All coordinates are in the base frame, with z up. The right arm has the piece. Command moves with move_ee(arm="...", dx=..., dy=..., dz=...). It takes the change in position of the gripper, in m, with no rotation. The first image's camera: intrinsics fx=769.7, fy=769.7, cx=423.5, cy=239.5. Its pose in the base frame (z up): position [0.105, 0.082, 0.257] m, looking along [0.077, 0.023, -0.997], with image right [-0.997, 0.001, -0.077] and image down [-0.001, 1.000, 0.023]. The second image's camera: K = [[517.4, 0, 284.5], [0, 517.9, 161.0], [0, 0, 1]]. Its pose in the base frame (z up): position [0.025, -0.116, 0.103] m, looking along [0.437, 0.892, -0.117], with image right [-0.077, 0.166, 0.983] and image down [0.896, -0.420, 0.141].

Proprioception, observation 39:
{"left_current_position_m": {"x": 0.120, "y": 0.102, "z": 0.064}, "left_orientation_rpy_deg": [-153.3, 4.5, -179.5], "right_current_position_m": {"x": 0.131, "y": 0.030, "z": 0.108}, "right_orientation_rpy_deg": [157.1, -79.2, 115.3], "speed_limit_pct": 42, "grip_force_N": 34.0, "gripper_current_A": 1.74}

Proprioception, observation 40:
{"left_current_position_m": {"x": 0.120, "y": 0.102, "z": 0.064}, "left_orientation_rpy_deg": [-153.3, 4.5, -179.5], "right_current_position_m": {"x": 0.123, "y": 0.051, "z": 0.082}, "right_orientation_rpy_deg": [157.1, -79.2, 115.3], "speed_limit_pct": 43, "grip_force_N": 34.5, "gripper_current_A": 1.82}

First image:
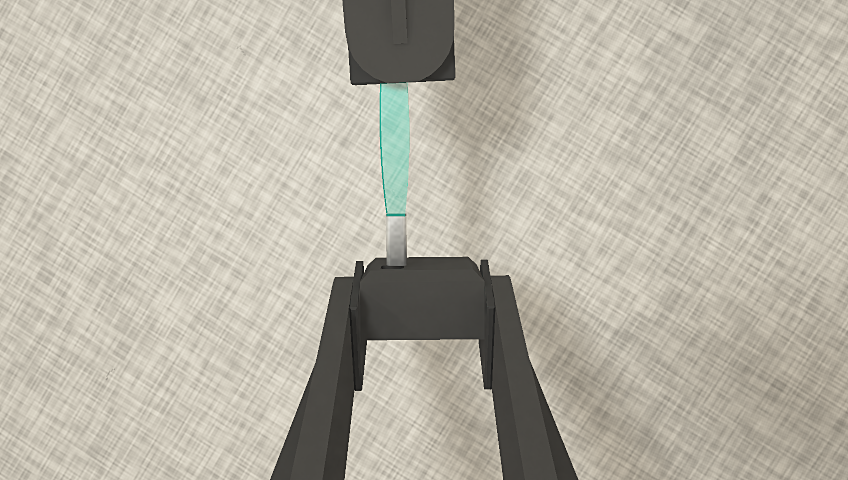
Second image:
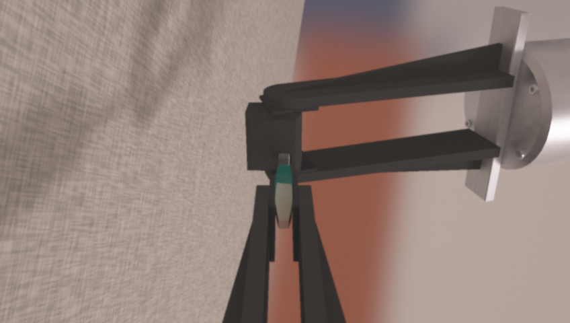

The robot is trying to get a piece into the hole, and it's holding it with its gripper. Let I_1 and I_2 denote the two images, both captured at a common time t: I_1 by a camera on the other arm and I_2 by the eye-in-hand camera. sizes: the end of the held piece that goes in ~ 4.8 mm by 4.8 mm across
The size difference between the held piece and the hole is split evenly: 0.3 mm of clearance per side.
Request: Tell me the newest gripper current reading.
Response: 1.82 A
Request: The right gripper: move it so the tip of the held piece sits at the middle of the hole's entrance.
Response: move_ee(arm="right", dx=0.001, dy=0.001, dz=0.001)
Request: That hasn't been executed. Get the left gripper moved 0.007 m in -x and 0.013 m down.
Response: move_ee(arm="left", dx=-0.007, dy=0.000, dz=-0.013)
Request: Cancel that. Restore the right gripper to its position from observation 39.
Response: move_ee(arm="right", dx=0.008, dy=-0.021, dz=0.026)
